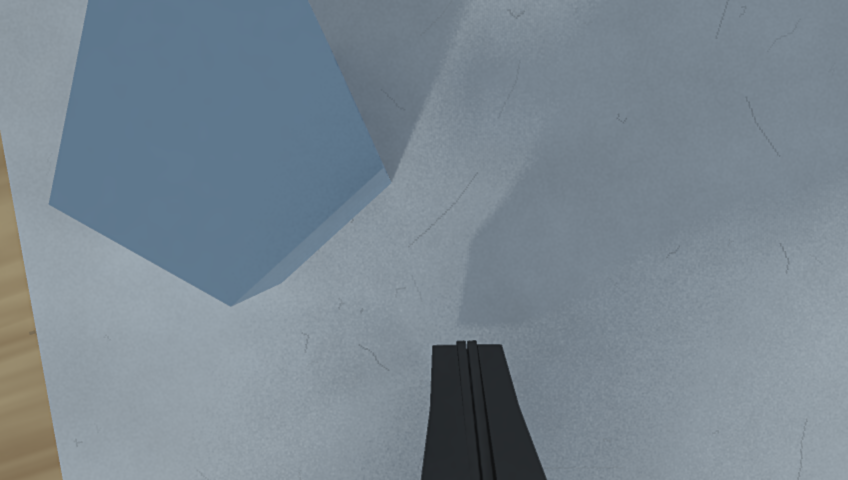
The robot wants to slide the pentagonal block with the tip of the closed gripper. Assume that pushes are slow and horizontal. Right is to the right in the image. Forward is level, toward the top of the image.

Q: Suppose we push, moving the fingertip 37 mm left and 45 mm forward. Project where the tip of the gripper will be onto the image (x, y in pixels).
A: (278, 137)

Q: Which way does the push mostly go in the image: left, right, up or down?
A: up

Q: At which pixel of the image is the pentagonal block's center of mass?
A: (243, 146)

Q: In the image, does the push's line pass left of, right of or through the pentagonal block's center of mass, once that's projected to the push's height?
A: Right of it

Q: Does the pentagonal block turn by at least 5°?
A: Yes.

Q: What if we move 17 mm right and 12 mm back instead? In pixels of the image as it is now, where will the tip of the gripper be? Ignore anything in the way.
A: (552, 427)
